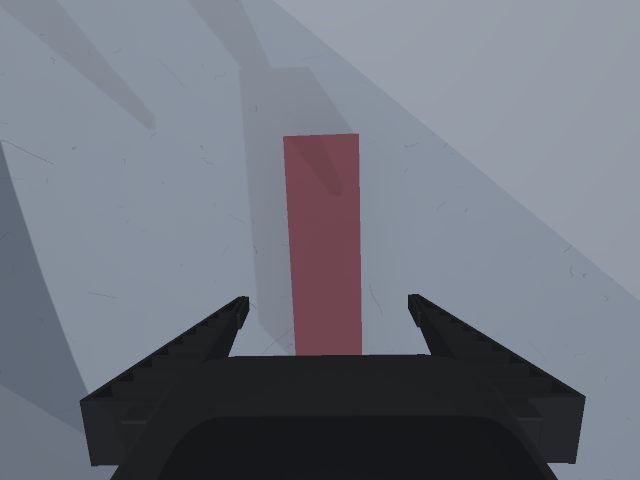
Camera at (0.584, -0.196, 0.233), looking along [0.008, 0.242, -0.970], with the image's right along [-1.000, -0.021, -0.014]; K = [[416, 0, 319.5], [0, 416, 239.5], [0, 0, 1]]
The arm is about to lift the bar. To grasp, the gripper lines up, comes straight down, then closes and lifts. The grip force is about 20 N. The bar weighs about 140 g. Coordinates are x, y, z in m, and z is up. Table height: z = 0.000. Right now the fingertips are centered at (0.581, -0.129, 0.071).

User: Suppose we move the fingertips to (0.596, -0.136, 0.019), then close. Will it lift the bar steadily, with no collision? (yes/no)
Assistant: yes
